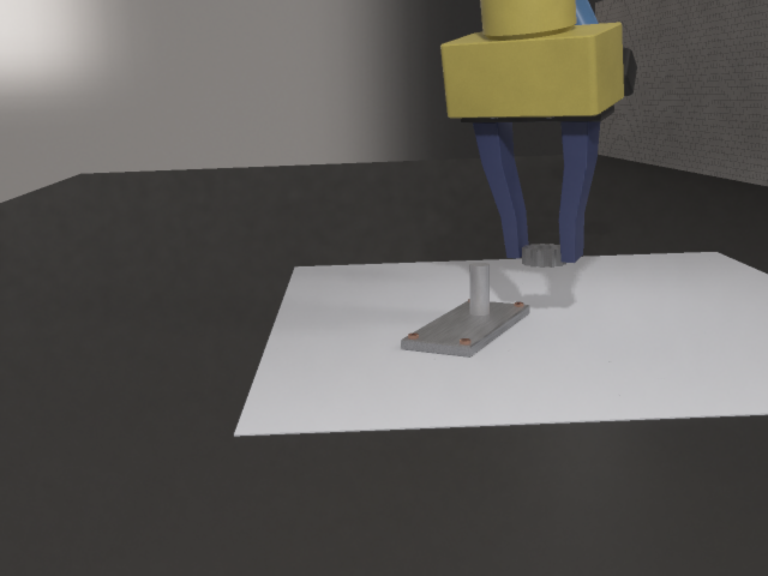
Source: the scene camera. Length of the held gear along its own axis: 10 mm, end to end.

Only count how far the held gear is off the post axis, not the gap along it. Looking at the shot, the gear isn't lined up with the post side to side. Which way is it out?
Right

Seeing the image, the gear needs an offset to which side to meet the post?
The left
